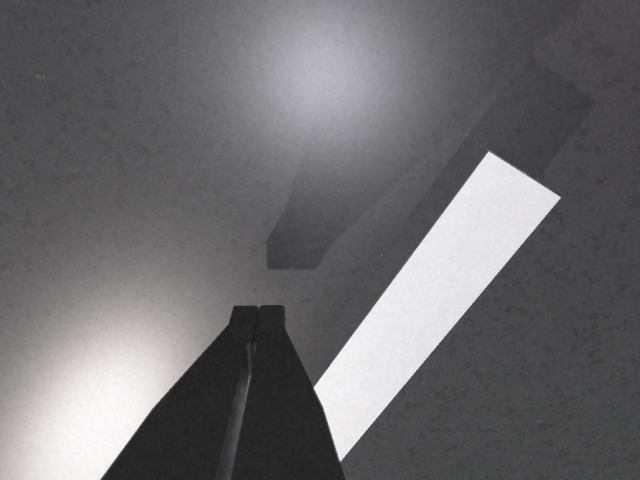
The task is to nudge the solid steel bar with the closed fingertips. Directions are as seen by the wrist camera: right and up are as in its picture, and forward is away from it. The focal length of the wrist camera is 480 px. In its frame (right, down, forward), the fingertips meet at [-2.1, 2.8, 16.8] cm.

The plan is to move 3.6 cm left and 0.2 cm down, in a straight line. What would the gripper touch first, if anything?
Nothing
